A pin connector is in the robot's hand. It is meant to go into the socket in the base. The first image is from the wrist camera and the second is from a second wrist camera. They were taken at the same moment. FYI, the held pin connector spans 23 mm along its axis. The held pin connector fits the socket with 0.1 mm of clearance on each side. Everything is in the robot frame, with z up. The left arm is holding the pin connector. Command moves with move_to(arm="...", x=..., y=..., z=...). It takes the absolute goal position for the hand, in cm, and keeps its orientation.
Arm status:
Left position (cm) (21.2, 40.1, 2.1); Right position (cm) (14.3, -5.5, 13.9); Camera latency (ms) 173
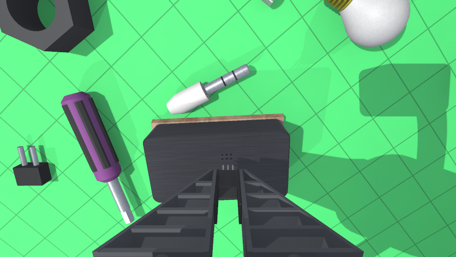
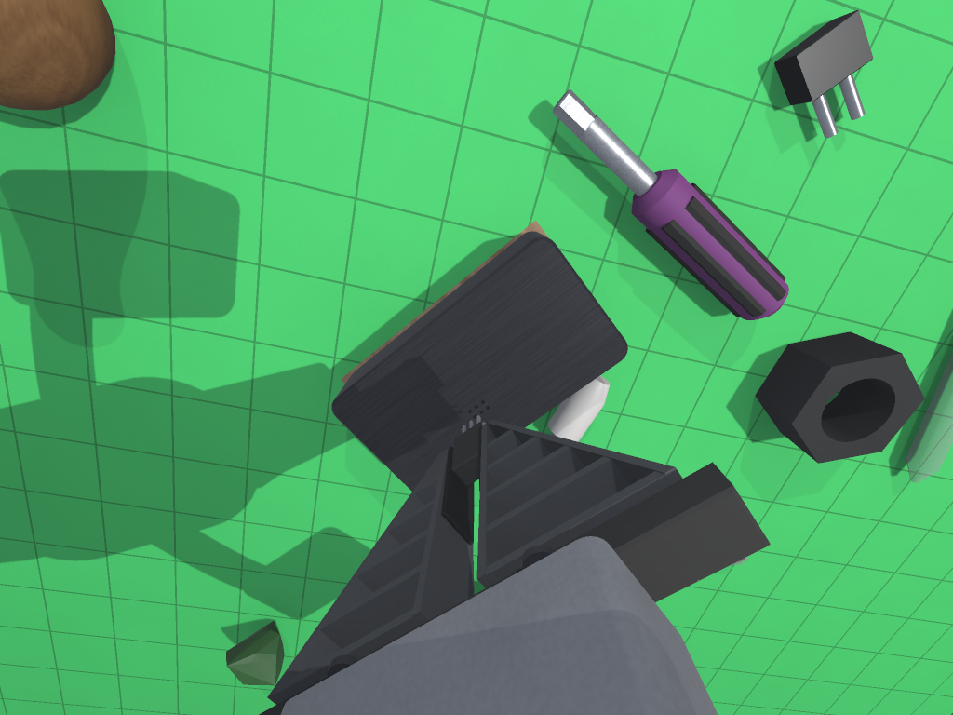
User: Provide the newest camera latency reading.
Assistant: 173 ms
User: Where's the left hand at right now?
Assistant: (21.2, 40.1, 2.1)
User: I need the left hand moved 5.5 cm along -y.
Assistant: move_to(arm="left", x=21.2, y=34.6, z=2.1)
